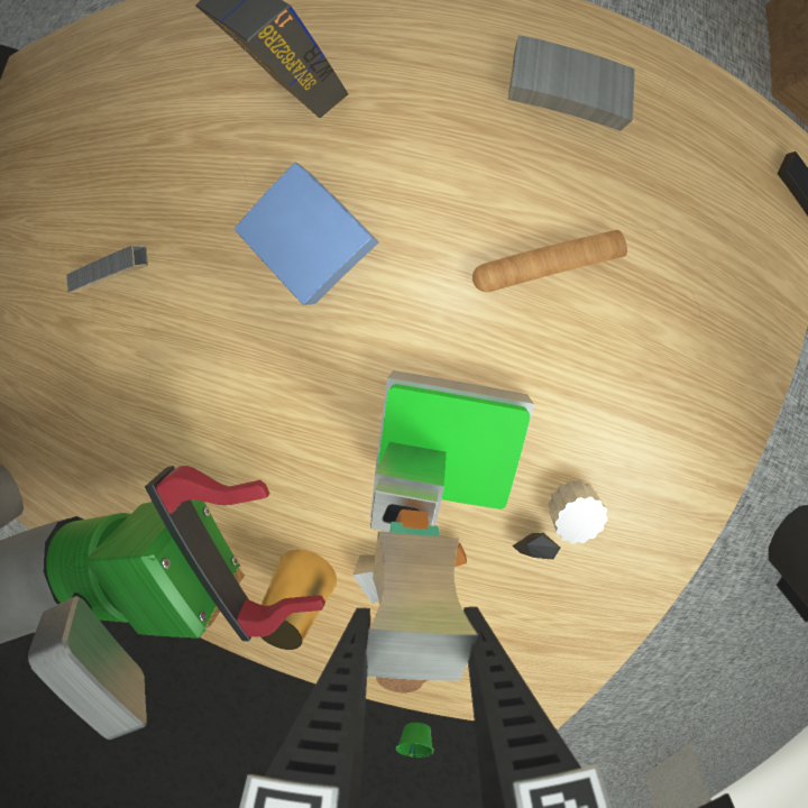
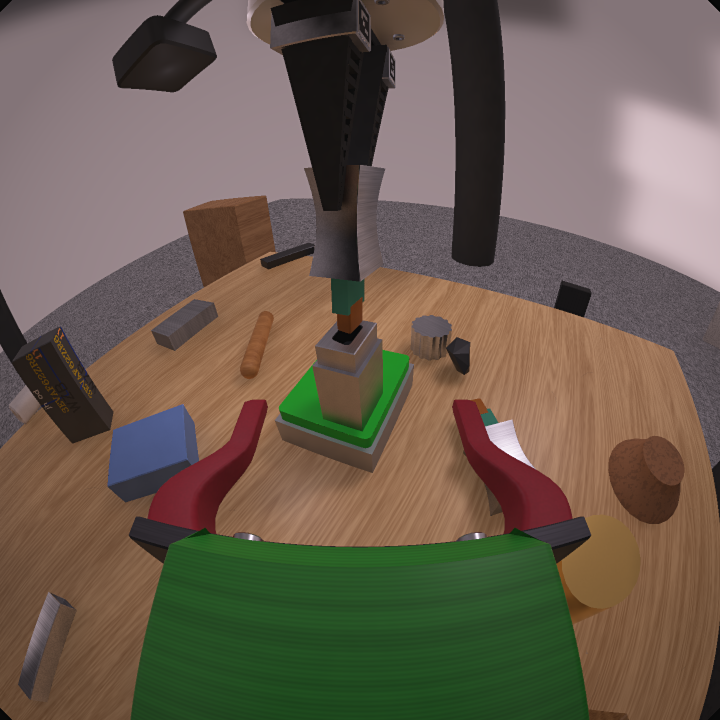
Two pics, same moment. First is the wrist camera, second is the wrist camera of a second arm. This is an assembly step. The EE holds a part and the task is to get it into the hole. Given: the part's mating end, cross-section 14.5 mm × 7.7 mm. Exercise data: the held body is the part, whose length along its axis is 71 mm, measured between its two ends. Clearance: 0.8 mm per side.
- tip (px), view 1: [413, 518]
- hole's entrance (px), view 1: [402, 516]
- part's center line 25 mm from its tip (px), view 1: [414, 556]
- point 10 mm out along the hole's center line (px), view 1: [399, 529]
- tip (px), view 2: [349, 326]
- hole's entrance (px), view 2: [346, 333]
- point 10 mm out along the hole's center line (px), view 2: [345, 314]
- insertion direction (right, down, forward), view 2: [0.05, 0.77, 0.63]
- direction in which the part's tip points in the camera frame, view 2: [0.00, 0.84, 0.54]
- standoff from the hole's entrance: 1.0 mm
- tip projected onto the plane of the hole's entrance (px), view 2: [349, 327]
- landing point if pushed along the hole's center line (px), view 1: [413, 516]
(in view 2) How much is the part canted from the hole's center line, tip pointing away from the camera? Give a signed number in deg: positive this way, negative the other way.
-6
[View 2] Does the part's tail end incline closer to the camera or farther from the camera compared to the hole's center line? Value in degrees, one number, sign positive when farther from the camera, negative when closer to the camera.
6
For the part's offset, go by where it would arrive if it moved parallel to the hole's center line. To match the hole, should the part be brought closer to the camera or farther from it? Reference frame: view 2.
Closer
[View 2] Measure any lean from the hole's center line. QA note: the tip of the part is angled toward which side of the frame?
Left
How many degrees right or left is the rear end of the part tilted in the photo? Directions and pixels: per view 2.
3° right.
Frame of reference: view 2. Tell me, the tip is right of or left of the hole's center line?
right
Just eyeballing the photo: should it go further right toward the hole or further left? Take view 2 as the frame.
It should go further left.
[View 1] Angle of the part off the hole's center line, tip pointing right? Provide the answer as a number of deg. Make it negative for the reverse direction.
-7
